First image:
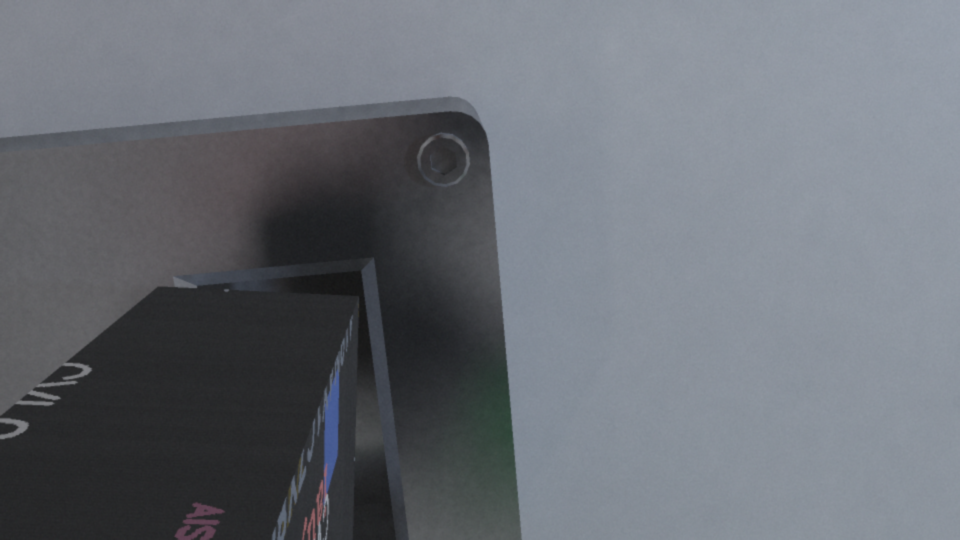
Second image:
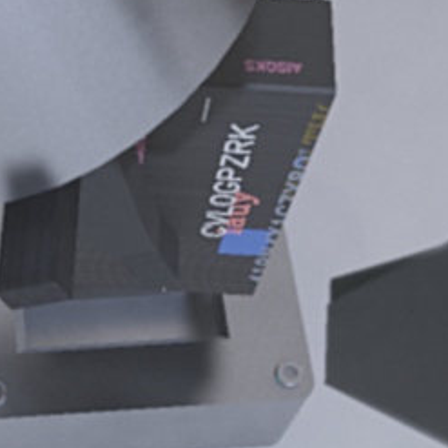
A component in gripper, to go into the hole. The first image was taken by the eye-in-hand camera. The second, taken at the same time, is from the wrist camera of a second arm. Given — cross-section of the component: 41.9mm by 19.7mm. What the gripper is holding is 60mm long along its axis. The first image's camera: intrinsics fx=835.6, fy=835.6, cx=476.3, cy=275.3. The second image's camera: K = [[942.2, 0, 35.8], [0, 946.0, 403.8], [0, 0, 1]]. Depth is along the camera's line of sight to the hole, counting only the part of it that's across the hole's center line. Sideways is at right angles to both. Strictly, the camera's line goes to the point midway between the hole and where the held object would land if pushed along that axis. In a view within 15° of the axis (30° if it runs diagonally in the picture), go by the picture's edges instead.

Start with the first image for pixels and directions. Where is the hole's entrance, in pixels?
(300, 440)

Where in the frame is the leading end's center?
(261, 479)

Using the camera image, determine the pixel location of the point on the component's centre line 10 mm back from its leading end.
(238, 531)

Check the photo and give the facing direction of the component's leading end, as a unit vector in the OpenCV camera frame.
[-0.03, -0.26, 0.96]

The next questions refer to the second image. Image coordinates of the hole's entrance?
(118, 296)

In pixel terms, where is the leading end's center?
(149, 248)

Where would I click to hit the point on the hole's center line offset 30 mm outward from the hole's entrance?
(129, 221)

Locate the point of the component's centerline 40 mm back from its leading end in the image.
(174, 120)

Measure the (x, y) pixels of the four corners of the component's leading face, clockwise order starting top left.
(54, 204), (249, 216), (249, 295), (47, 281)

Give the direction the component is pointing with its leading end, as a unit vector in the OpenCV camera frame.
[0.01, 0.38, 0.92]

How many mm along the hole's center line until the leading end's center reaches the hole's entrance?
19 mm

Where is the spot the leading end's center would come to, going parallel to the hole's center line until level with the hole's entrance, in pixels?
(141, 294)

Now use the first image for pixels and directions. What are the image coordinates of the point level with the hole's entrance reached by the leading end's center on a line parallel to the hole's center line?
(294, 404)

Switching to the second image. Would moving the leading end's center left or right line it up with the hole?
Left

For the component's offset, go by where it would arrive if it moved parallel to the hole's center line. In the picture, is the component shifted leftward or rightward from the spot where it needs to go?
It's shifted rightward.

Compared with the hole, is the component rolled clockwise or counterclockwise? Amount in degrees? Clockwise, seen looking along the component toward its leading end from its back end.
Clockwise, 8.5 deg

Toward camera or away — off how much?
1 mm away from the camera.

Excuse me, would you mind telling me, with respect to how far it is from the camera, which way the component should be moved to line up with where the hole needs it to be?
Nearer the camera
